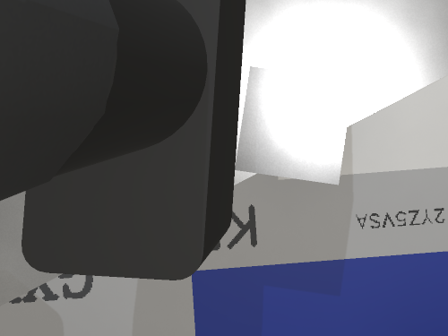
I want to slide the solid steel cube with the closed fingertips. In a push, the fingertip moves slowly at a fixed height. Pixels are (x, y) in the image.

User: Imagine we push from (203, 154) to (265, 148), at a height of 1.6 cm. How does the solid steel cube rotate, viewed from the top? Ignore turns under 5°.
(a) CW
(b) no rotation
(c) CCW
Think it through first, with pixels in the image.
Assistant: In the image, it goes mostly right.
The center of mass is at (297, 122).
The push's line passes below the center of mass.
Pushing right, below the center of mass, turns it counterclockwise.
Answer: c
